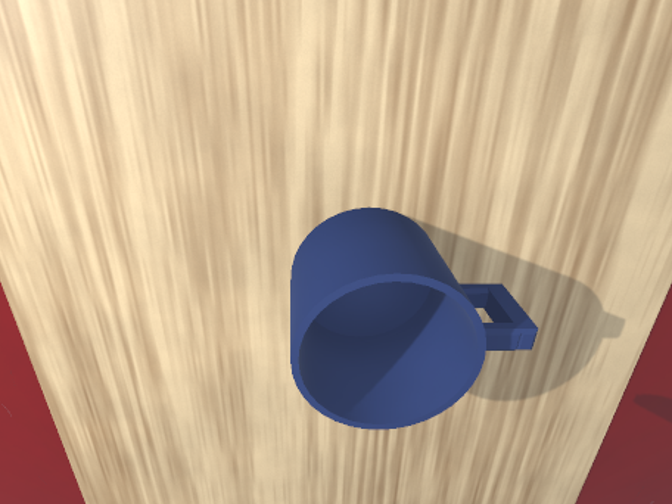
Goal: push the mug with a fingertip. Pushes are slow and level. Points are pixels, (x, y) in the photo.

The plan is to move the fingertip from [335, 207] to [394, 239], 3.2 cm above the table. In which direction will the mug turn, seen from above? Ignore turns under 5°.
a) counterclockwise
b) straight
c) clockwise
c
